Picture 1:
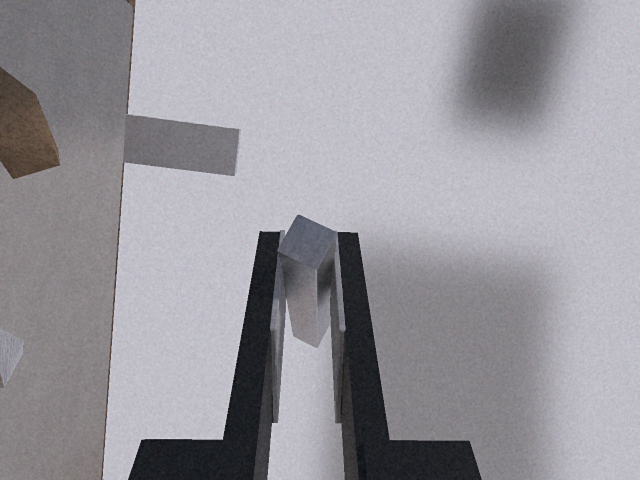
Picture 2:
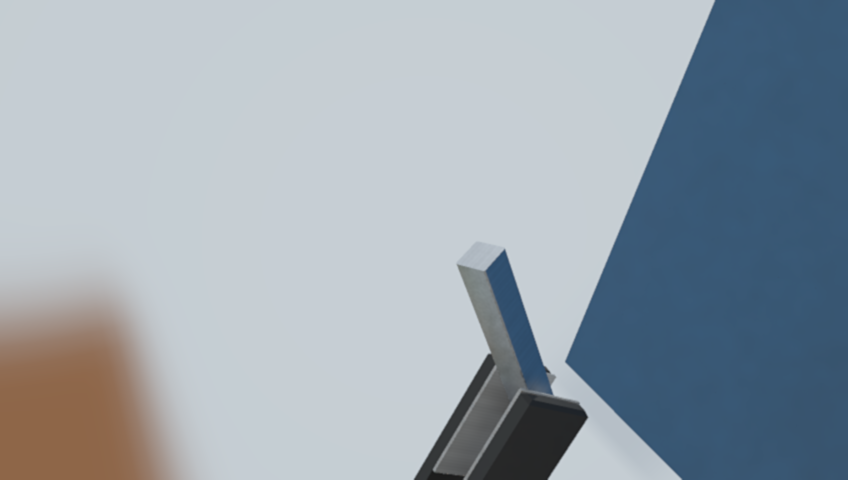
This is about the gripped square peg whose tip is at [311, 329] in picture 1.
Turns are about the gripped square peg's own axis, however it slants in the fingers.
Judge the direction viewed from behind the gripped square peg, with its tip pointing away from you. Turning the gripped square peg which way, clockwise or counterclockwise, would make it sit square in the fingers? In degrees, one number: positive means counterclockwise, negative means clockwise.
27
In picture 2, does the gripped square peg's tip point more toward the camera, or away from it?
toward
